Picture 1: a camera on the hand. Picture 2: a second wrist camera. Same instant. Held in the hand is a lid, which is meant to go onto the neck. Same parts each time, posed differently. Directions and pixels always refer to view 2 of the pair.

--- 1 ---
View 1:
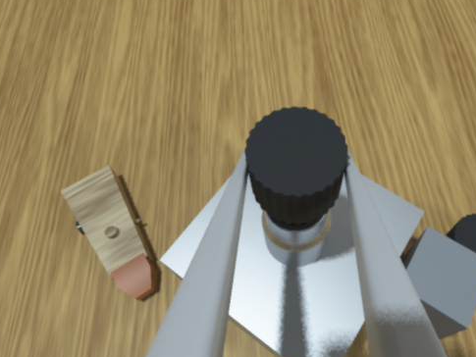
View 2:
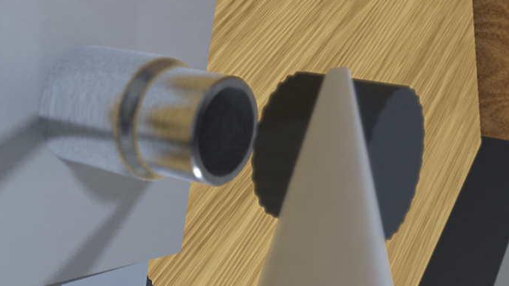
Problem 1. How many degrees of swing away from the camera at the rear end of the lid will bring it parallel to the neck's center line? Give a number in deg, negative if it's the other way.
0.0
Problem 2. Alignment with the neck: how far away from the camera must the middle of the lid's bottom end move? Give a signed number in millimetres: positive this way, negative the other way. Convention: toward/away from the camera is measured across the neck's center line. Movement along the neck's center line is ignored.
0.0
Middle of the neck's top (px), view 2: (227, 131)

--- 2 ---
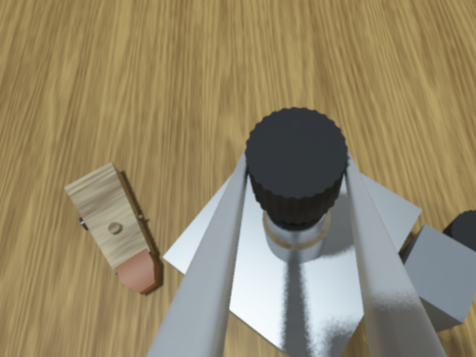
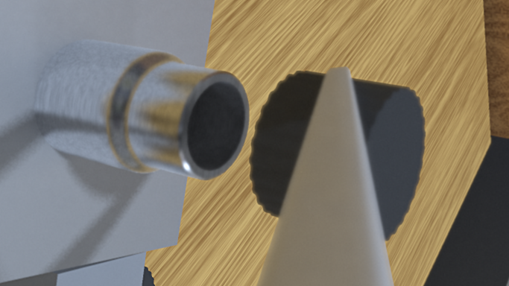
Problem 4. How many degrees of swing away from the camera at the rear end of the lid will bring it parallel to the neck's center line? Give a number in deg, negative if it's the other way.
0.2
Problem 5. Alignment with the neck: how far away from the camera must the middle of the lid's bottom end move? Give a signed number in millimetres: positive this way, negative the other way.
0.2
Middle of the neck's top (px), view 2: (217, 126)

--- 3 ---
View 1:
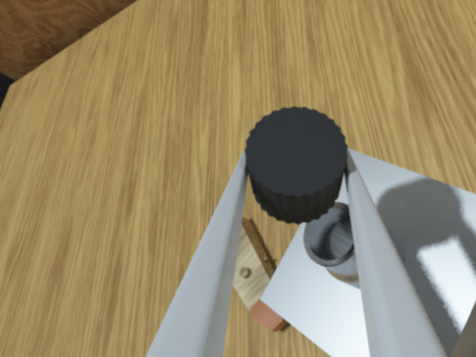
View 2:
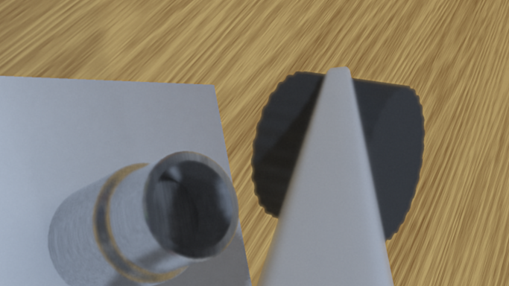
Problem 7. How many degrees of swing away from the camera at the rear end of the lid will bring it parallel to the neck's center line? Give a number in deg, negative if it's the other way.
-11.8
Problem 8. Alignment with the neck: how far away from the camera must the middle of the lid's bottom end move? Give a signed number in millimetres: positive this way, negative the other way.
-10.7
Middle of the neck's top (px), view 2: (194, 204)

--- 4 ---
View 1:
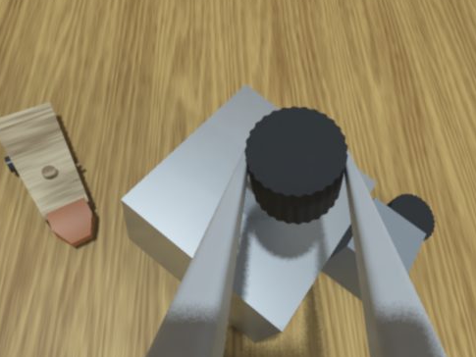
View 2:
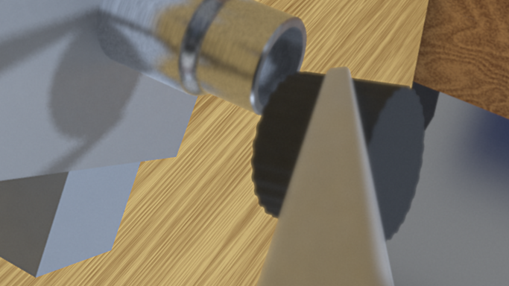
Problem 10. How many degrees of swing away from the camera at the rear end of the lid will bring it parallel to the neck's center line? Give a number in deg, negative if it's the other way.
10.3
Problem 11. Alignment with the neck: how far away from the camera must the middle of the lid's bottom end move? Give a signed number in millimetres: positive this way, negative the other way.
13.9
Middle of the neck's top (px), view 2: (281, 67)
